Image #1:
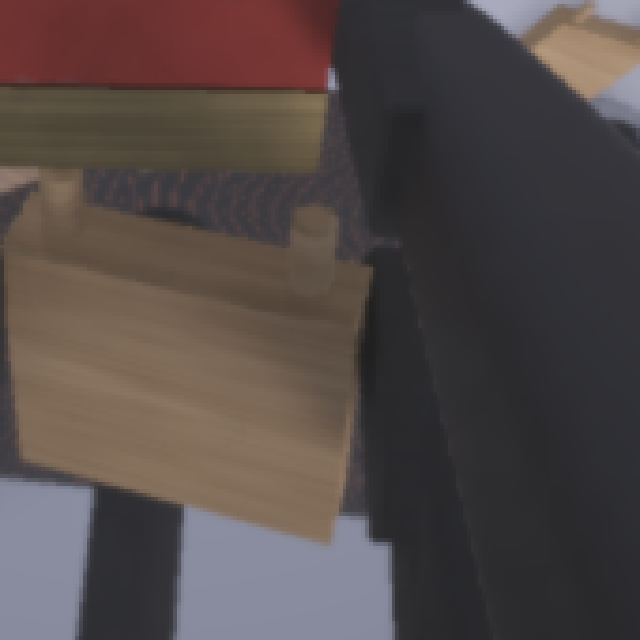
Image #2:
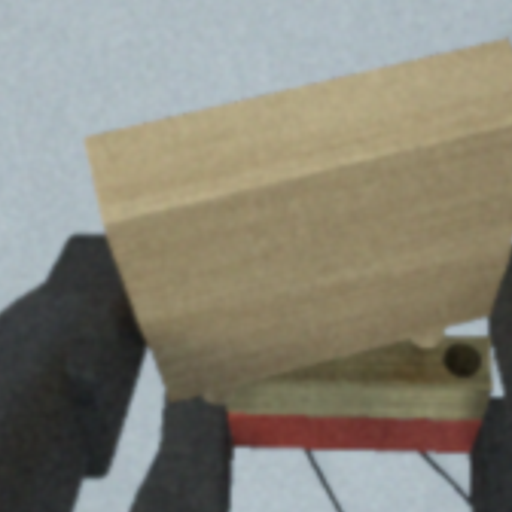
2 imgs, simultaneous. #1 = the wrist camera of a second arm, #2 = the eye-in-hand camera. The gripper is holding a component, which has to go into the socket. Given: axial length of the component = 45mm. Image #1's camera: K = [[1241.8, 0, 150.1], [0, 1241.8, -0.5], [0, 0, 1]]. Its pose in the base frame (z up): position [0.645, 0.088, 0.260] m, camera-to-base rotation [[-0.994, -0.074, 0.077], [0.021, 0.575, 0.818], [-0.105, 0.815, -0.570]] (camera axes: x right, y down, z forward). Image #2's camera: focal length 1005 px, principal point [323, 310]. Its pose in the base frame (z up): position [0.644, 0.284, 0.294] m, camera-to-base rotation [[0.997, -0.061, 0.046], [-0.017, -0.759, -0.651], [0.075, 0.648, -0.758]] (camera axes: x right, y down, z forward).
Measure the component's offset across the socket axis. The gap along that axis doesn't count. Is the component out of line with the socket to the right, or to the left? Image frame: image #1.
right
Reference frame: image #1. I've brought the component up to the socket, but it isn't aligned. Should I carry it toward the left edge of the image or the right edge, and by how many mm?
The left edge, 4.3 mm
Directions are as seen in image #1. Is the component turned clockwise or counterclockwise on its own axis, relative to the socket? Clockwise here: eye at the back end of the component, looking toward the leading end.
counterclockwise
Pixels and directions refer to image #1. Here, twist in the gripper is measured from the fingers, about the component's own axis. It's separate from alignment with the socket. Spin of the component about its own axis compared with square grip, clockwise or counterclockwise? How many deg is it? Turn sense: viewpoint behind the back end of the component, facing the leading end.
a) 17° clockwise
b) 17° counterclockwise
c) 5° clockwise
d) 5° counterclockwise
b
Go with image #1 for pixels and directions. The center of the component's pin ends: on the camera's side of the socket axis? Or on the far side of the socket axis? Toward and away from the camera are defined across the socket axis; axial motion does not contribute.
camera's side
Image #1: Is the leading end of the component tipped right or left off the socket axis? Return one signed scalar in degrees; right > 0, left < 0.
-2
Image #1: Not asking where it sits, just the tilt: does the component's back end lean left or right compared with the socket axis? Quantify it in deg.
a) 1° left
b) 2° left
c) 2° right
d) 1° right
c
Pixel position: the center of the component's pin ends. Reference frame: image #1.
[184, 189]
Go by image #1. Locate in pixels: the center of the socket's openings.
[141, 147]
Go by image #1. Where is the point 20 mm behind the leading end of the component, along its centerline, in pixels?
[183, 326]
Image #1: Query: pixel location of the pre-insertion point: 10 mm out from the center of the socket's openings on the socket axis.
[140, 220]
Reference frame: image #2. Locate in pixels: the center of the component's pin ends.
[324, 361]
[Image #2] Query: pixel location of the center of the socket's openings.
[358, 357]
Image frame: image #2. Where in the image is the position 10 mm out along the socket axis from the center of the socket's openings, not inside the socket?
[361, 320]
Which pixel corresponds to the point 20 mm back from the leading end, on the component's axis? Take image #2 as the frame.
[321, 278]
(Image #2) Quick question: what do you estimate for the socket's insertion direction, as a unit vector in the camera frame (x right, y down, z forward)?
[-0.01, 0.48, 0.88]
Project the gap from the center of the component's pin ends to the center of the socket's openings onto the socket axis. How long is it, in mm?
3.4 mm
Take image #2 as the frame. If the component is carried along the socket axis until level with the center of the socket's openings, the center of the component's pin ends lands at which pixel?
[324, 372]
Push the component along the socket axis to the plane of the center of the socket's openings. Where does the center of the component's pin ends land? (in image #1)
[185, 163]
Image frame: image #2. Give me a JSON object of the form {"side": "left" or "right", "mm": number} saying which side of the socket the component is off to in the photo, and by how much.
{"side": "left", "mm": 4.2}
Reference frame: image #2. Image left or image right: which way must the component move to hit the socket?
Image right
